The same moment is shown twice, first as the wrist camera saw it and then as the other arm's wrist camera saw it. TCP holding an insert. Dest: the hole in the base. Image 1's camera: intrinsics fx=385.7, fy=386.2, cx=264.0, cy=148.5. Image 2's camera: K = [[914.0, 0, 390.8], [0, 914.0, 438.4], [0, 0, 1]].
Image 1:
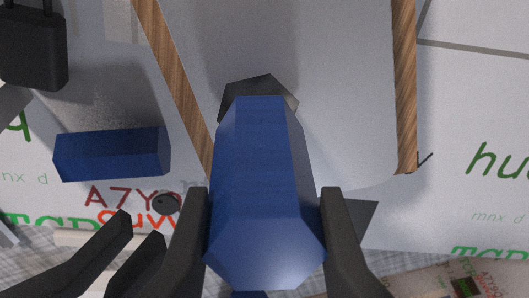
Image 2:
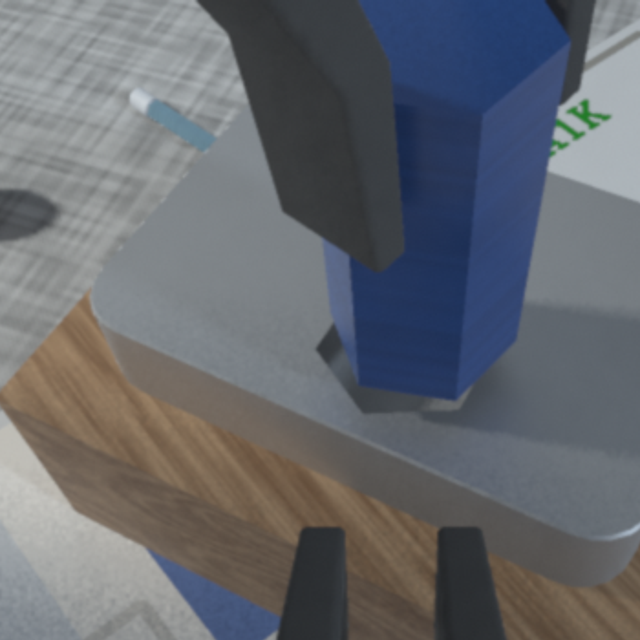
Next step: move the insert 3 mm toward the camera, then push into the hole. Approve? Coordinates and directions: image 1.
No. Roll the insert 14 degrees counterclockwise, as seen from its rear end. Then make that move, and guide it straight in.
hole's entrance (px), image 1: [257, 111]
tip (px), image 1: [259, 129]
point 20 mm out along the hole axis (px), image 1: [258, 138]
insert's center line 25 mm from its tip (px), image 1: [261, 168]
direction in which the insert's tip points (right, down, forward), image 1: [-0.04, -0.60, 0.80]
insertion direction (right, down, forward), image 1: [-0.04, -0.58, 0.81]
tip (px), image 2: [422, 325]
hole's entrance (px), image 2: [406, 344]
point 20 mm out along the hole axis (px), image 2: [406, 277]
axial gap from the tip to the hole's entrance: 8 mm
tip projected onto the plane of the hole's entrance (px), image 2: [422, 352]
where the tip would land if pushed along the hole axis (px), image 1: [259, 118]
